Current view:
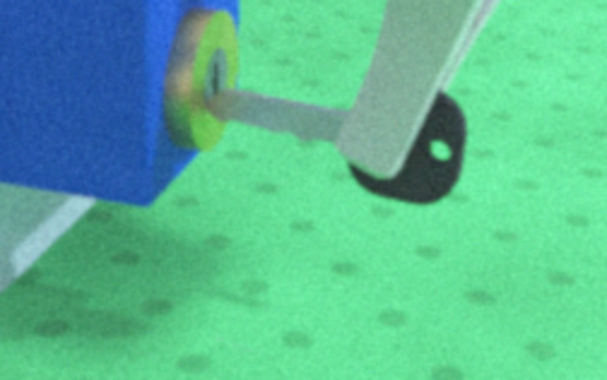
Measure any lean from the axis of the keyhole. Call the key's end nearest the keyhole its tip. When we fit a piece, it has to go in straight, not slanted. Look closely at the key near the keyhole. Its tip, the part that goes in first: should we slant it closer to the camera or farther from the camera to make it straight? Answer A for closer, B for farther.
A
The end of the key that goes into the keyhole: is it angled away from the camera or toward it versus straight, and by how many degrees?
Away from the camera, 7°
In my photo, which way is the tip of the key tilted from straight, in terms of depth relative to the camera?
Away from the camera
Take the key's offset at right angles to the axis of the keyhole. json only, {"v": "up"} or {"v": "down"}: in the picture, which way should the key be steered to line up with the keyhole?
{"v": "up"}
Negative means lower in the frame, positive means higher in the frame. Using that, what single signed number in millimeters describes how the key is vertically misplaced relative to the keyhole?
-4.3 mm
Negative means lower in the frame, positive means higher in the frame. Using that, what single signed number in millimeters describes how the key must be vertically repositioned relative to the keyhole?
+4.3 mm
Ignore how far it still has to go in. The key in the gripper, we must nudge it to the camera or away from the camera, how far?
Away from the camera, 2.8 mm.
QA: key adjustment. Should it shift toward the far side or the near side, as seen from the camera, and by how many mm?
Far side, 2.8 mm
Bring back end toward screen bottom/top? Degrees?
Toward screen top, 3°
